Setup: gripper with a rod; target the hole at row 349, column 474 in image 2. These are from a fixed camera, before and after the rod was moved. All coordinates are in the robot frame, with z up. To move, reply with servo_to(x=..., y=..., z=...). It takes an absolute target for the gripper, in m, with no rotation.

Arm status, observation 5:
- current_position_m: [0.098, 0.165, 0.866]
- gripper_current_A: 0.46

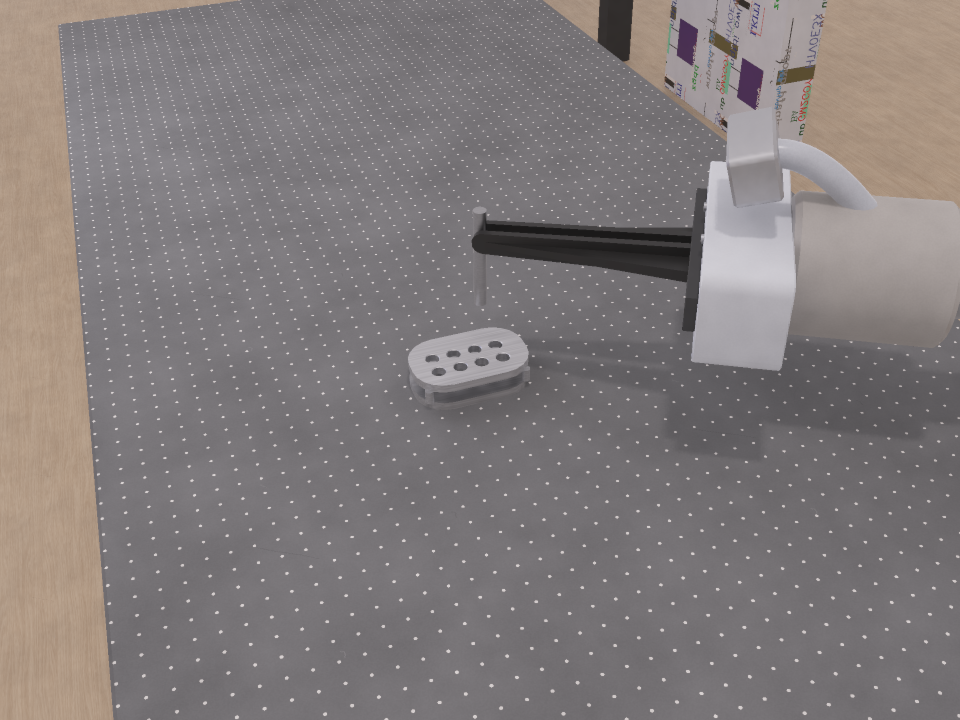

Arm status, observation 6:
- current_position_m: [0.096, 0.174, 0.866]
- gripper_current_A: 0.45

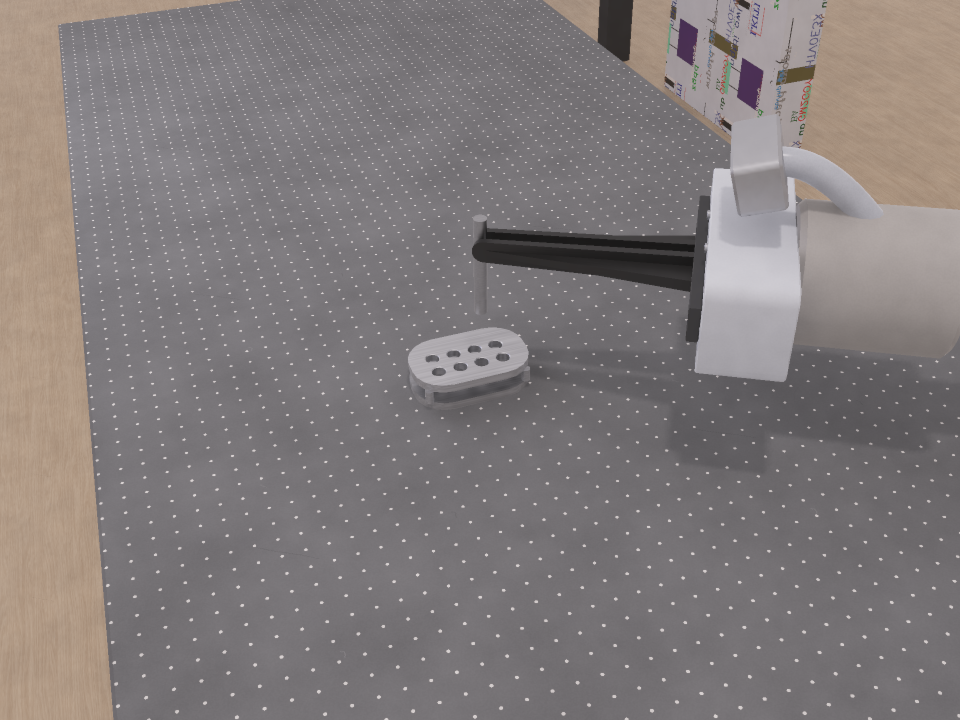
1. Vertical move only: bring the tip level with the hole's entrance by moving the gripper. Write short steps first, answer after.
Now at [0.096, 0.174, 0.866]
Move by [0.000, 0.000, -0.027]
x: 0.096 + 0.000 = 0.096
y: 0.174 + 0.000 = 0.174
z: 0.866 - 0.027 = 0.839
Final answer: servo_to(x=0.096, y=0.174, z=0.839)
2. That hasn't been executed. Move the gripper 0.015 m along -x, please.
servo_to(x=0.081, y=0.174, z=0.866)
